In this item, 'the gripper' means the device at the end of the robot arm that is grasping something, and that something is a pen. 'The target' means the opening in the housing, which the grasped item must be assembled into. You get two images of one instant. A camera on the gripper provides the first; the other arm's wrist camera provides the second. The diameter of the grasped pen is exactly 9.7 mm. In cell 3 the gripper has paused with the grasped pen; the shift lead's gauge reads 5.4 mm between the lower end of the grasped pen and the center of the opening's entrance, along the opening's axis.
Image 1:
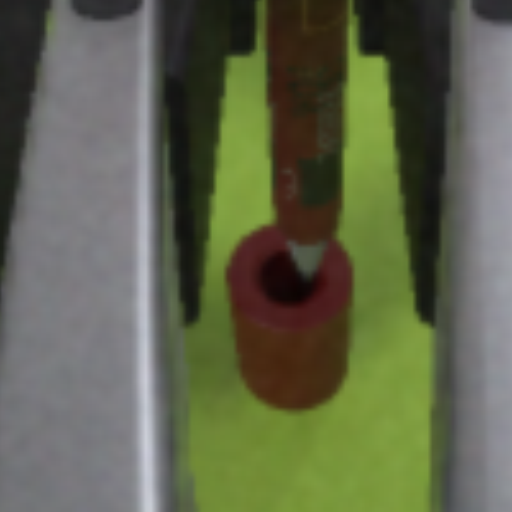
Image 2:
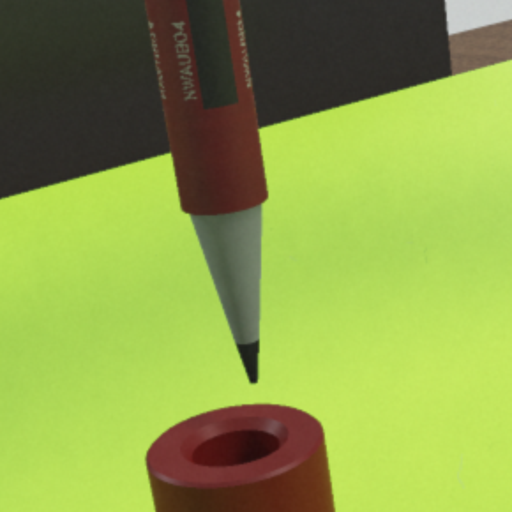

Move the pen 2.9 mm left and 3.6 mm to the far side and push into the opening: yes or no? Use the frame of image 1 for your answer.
Yes. It's already straight, so go ahead.
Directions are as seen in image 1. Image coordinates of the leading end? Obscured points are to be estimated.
(308,279)
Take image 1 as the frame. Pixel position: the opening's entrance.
(289,273)
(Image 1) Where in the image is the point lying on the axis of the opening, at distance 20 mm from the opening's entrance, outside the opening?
(287,217)
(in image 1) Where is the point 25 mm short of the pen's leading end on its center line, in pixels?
(307,205)
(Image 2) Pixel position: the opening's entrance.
(234,440)
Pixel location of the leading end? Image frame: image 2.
(253,382)
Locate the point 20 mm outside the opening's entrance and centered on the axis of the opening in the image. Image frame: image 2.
(206,277)
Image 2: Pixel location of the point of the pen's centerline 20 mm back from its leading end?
(227,217)
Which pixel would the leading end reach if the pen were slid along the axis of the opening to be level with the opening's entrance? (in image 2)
(260,424)
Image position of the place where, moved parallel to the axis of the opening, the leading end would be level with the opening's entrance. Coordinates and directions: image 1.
(308,293)
